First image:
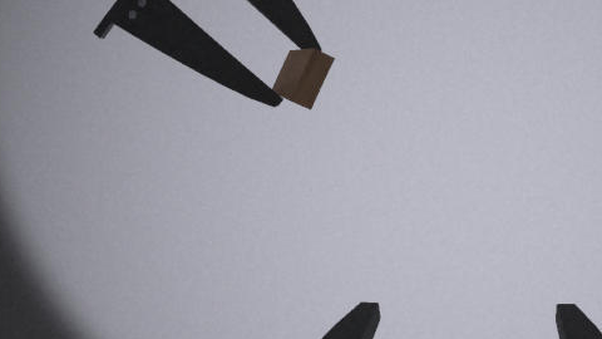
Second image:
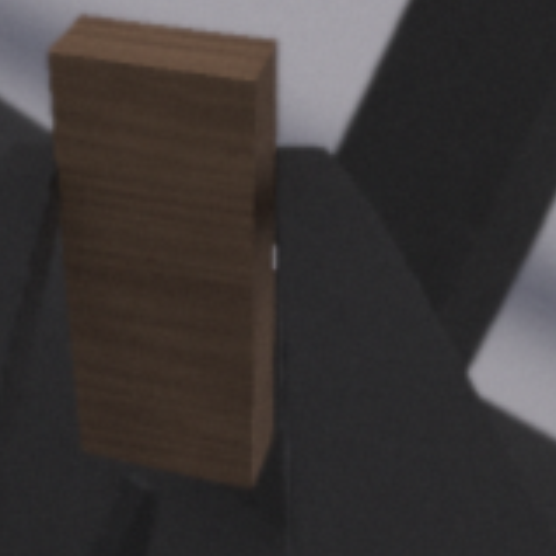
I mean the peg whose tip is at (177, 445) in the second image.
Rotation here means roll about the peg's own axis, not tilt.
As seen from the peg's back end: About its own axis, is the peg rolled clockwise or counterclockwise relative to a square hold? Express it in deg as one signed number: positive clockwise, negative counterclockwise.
+16
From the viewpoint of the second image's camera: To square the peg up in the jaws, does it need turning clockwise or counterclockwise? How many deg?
Counterclockwise, 16 degrees
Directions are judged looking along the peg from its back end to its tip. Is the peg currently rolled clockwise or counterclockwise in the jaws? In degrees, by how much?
Clockwise, 16 degrees
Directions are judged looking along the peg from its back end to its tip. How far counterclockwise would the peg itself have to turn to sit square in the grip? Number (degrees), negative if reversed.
+16
